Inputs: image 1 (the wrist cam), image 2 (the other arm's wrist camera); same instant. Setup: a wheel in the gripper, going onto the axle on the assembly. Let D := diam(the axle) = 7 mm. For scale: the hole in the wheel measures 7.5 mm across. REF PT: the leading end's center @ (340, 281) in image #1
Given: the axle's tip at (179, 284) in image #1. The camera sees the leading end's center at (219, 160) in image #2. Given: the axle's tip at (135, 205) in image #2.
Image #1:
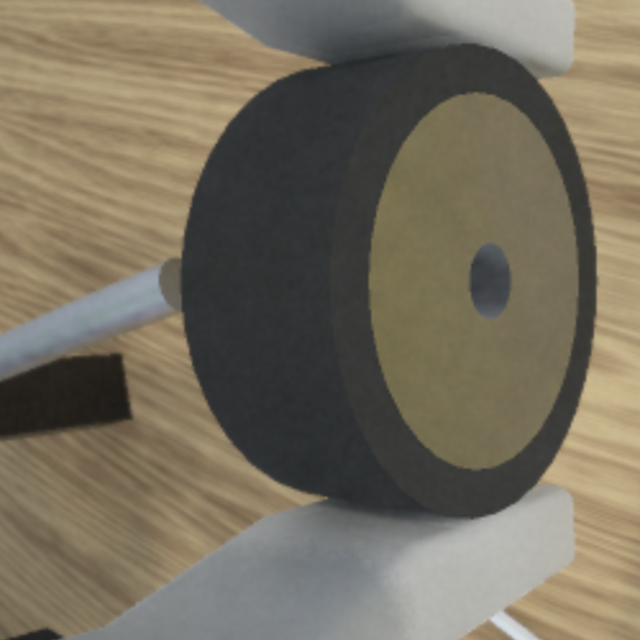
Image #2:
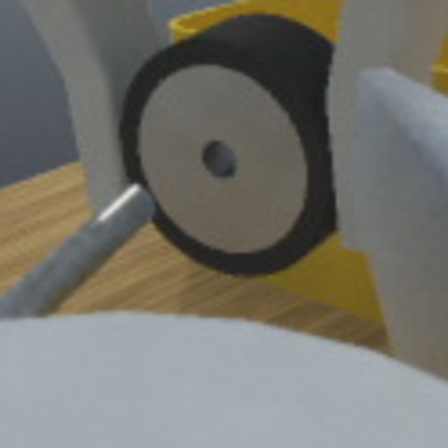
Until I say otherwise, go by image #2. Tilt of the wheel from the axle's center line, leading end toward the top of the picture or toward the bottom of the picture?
down
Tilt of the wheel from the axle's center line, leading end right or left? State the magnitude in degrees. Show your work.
Leading end at (219, 160)
20 mm back along its center line: (272, 127)
If it were straight, that would be at (251, 129)
The difference has a component of 21.7 px right
At about 4.88 px/mm, that's 21.7 / 4.88 = 4.4 mm
Its rear end leans asin(4.4 / 20) = 13° that way, so its leading end points left
Answer: left, 13 deg
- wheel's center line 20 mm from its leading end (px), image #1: (488, 281)
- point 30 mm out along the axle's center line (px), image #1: (345, 222)
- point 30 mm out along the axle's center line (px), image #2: (194, 152)
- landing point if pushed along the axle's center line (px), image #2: (168, 210)
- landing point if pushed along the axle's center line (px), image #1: (190, 330)
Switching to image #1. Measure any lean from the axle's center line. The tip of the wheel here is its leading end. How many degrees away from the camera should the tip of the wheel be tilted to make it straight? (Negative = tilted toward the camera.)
-4°
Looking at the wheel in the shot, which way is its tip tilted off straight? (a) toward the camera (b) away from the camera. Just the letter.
b
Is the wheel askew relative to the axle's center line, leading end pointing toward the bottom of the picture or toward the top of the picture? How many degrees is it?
up, 12 deg
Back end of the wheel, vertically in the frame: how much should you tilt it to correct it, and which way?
12°, up
